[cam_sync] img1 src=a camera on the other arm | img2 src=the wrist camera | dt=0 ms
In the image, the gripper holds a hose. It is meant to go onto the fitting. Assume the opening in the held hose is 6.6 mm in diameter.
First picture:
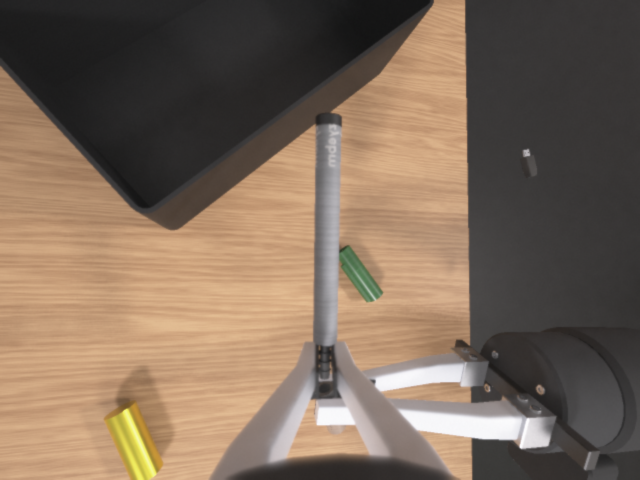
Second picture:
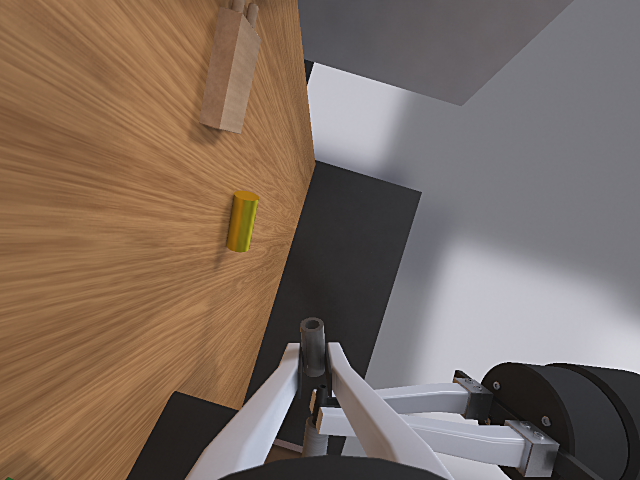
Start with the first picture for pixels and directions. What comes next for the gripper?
Swing the hose's rear end 15.5° to the left and 13.5° nearer to the camera, pivoting on its leading end. Shift the hose 5.4 mm nearer to the camera. Then push it straight on.
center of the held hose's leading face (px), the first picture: [324, 388]
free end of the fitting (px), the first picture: [324, 377]
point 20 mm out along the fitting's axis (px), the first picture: [323, 415]
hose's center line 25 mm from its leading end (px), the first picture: [336, 424]
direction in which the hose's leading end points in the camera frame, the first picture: [-0.26, -0.92, -0.30]
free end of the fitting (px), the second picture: [322, 386]
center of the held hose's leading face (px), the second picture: [314, 369]
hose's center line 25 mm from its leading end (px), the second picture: [312, 326]
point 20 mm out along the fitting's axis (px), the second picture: [327, 346]
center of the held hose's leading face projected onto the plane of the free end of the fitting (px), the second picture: [312, 386]
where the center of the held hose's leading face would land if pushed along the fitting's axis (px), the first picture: [324, 371]
